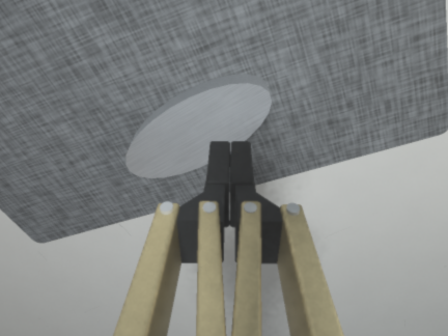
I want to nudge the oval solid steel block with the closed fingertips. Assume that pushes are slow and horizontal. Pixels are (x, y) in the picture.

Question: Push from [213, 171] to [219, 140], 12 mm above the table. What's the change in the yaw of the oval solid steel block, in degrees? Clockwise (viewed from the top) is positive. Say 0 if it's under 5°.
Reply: -18

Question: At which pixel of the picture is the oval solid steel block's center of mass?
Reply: [195, 129]

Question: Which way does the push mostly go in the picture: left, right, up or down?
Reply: up
